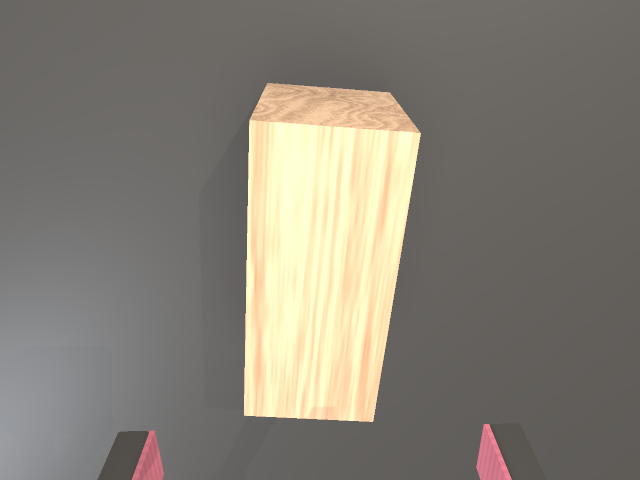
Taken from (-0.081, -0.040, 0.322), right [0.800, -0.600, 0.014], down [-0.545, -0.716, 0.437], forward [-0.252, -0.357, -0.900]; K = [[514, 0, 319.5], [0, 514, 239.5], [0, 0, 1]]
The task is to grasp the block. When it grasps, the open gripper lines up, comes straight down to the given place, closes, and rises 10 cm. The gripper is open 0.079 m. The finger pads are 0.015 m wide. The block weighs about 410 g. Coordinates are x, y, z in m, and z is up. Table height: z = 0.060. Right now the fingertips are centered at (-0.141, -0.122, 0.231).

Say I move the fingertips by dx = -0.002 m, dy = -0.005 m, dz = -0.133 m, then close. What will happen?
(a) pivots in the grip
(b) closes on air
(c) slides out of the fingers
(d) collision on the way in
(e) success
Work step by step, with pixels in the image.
Open fingertips: (237, 238) and (400, 235)
Their height above the table: 0.038 m
Way in: clear.
The fingers overlap it by 0.043 m from their tips.
Width at the pads: 0.061 m
Once gripped, the pads press on it about 5° from head-on.
Weight: about 410 g
Center of mass: (319, 248), 0.005 m horizontally from the middle of where it's gripped
The pads can hold that.
Answer: e

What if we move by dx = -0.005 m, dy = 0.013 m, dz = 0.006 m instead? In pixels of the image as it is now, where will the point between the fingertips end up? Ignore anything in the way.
(271, 446)

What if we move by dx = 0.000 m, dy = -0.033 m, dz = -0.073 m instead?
(367, 349)

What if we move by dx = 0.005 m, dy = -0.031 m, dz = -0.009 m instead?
(398, 478)

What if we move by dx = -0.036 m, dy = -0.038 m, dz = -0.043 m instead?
(302, 458)

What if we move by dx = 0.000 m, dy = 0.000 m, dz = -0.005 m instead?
(319, 433)

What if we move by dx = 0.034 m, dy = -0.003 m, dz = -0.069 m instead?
(399, 254)

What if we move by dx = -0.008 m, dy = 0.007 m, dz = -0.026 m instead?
(282, 375)
